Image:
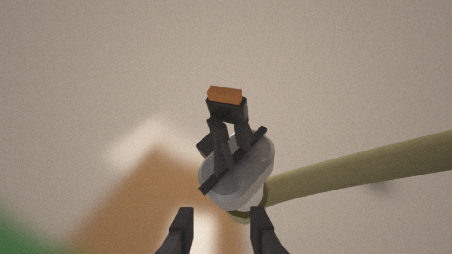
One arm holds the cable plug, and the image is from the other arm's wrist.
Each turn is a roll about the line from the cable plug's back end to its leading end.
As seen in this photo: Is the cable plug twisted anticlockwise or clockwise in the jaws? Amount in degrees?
Anticlockwise, 23°
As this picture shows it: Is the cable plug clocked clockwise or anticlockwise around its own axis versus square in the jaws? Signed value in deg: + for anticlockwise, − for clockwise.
23
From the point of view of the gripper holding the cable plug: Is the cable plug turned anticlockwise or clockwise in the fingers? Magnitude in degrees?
Clockwise, 23°
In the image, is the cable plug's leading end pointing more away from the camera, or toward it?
Toward
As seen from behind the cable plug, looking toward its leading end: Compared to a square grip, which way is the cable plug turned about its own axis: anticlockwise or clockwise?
Clockwise
